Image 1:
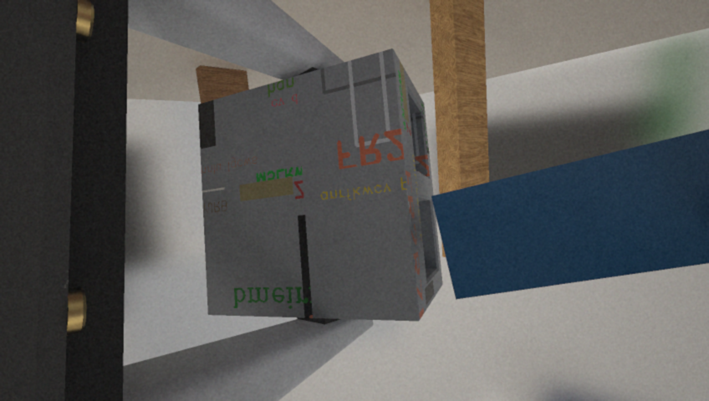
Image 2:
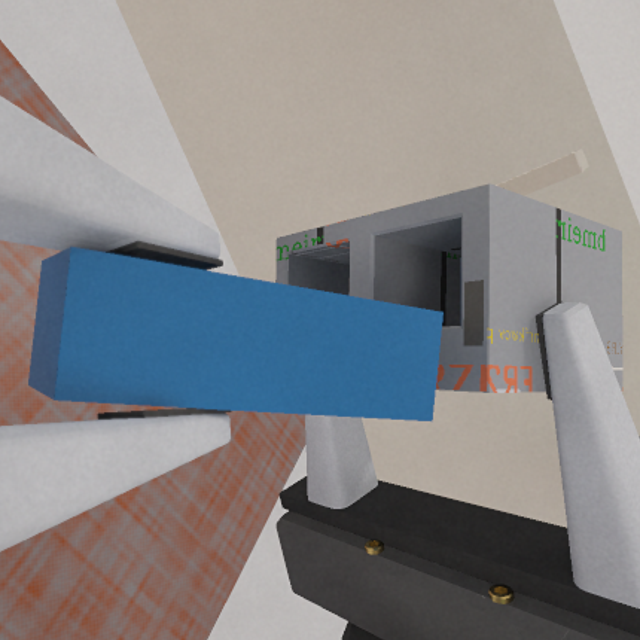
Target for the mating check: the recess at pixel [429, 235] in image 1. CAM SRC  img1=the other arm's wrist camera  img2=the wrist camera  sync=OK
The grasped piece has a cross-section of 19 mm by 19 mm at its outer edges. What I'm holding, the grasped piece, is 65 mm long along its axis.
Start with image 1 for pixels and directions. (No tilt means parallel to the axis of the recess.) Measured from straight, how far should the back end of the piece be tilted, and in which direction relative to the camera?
3°, toward the camera
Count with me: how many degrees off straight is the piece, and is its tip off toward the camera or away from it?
3 degrees, toward the camera.
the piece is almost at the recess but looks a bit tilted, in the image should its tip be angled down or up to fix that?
its tip should be angled up.
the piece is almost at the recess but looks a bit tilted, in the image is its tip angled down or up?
its tip is angled down.
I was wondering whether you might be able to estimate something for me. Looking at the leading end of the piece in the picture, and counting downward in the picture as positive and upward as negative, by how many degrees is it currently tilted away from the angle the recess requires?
+8°
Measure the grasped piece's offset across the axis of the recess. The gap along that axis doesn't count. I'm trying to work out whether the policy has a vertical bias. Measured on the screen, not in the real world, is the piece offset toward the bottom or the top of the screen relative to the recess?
Bottom
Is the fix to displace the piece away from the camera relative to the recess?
Yes
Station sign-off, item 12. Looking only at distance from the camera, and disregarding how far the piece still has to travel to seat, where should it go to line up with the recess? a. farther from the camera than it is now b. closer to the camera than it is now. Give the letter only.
a
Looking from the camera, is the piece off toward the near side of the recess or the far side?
Near side
